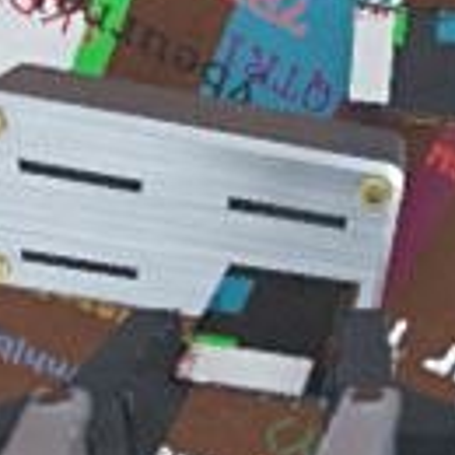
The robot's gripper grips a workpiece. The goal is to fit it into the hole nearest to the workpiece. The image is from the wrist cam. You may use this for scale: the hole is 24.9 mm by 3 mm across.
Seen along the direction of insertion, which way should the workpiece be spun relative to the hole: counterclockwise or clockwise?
It should be spun clockwise.
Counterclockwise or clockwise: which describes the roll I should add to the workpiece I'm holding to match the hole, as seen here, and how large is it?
Clockwise, 5°.
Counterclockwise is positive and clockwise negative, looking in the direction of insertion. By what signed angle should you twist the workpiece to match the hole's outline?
-5°
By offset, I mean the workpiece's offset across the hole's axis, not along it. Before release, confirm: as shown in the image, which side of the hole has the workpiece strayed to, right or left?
Right
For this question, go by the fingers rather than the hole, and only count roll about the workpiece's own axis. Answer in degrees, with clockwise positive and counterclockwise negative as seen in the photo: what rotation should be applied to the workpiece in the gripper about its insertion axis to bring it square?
-5°
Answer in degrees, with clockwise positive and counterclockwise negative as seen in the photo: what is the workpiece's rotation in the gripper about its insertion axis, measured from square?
+5°
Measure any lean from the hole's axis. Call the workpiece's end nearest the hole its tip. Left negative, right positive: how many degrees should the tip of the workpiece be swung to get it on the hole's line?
-4°
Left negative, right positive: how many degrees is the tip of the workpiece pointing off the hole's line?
4°
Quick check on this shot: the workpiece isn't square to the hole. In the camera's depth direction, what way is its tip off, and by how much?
Toward the camera, 8°
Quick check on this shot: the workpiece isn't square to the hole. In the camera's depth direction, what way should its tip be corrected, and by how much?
Away from the camera, 8°
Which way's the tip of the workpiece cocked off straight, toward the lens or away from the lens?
Toward
